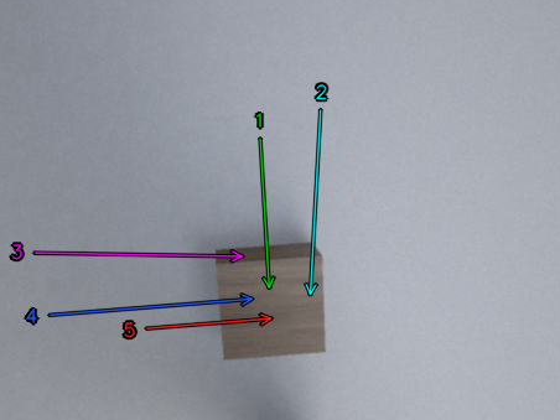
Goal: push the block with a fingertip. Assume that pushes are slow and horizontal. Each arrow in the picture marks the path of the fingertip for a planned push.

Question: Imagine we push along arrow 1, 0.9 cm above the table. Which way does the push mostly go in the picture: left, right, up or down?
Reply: down

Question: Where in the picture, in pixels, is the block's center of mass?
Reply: (269, 299)

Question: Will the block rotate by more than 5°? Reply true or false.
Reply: false
